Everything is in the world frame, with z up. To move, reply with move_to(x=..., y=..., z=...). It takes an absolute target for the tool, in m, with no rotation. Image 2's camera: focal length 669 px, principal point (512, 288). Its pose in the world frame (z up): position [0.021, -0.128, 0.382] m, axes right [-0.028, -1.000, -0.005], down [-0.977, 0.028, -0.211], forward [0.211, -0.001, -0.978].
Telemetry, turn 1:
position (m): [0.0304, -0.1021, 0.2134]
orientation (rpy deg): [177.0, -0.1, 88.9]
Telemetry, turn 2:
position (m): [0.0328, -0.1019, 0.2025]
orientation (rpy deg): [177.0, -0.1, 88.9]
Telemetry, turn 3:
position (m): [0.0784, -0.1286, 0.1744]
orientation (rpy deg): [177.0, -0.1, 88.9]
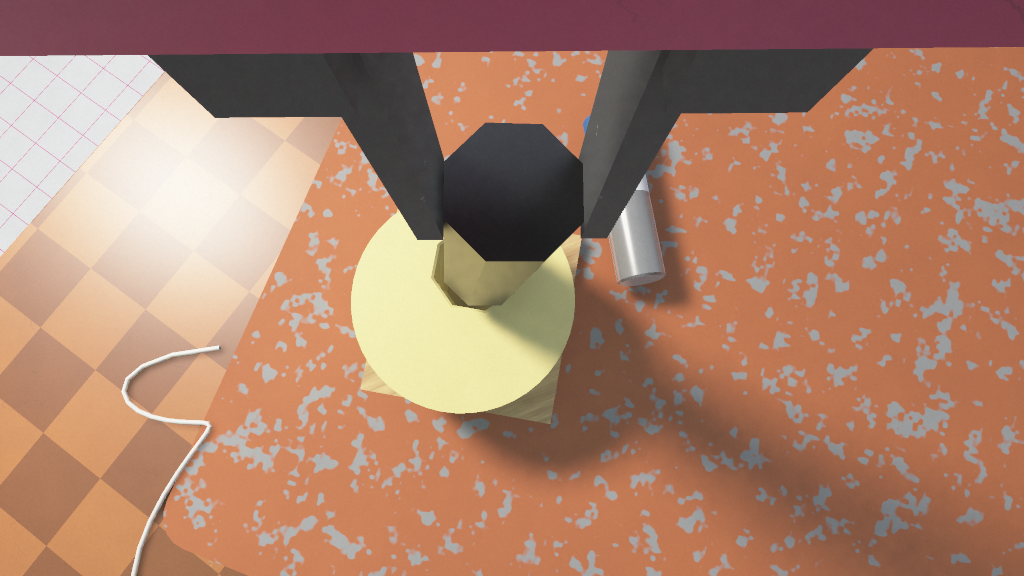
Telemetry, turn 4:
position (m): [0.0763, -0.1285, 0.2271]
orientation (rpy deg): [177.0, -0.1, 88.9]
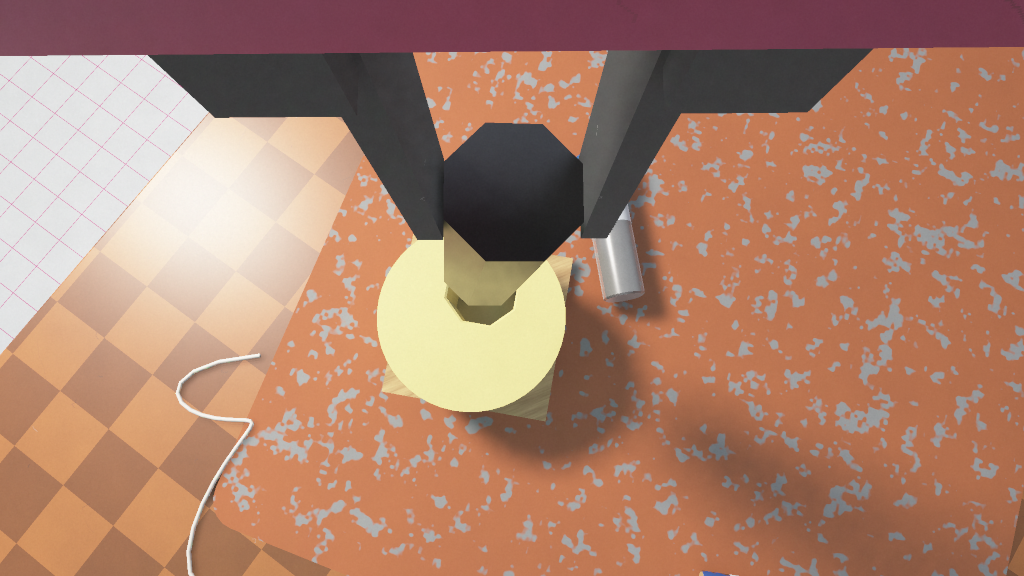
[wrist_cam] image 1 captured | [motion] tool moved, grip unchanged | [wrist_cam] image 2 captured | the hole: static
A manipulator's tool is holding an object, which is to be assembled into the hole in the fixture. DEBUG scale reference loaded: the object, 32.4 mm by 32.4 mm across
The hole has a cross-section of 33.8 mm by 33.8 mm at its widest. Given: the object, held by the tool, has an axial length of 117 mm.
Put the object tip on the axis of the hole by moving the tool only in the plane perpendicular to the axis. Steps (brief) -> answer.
Now at [0.0763, -0.1285, 0.2271]
Move by [-0.0013, 0.0050, -0.0002]
x: 0.0763 - 0.0013 = 0.0750
y: -0.1285 + 0.0050 = -0.1235
z: 0.2271 - 0.0002 = 0.2269
=> move_to(x=0.0750, y=-0.1235, z=0.2269)

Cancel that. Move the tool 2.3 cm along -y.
move_to(x=0.0763, y=-0.1515, z=0.2271)

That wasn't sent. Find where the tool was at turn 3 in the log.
[0.0784, -0.1286, 0.1744]

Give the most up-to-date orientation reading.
[177.0, -0.1, 88.9]
